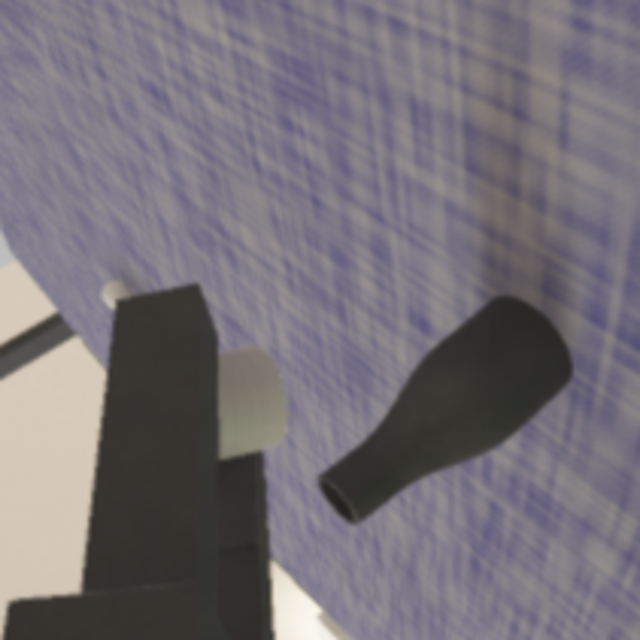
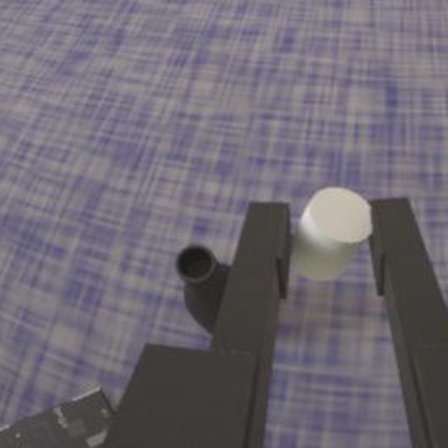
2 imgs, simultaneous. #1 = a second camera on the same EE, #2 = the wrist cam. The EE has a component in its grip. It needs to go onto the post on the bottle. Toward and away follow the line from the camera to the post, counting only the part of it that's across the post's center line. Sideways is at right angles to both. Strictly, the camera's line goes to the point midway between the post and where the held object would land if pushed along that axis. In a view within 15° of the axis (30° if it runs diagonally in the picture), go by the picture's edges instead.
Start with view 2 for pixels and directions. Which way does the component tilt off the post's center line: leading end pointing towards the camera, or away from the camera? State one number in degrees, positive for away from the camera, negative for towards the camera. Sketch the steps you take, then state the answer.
Leading end at (316, 255)
20 mm back along its center line: (338, 220)
If it were straight, that would be at (314, 230)
The difference has a component of 1.3 px away from the camera
At about 3.2 px/mm, that's 1.3 / 3.2 = 0.4 mm
Its rear end leans asin(0.4 / 20) = 1° that way, so its leading end points towards the camera
Answer: -1
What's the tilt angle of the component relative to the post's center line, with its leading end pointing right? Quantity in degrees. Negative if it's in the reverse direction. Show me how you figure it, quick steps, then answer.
Leading end at (316, 255)
20 mm back along its center line: (338, 220)
If it were straight, that would be at (314, 230)
The difference has a component of 26.8 px right
At about 3.53 px/mm, that's 26.8 / 3.53 = 7.6 mm
Its rear end leans asin(7.6 / 20) = 22° that way, so its leading end points left
Answer: -22
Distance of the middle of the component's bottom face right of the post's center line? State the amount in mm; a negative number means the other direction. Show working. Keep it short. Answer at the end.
Leading end at (316, 255), post at (195, 262)
Gap along the axis ≈ 6.9 mm
Pushed straight on, it lands at (317, 262)
Its miss has a component of 113.7 px right
Scale that way ≈ 3.05 px/mm
Offset = 113.7 / 3.05 = 37.3 mm
Answer: 37.3
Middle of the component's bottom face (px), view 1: (264, 395)
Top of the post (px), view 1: (336, 501)
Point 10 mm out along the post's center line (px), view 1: (299, 528)
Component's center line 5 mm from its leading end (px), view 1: (239, 401)
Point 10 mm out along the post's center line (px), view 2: (187, 252)
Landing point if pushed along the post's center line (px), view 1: (294, 375)
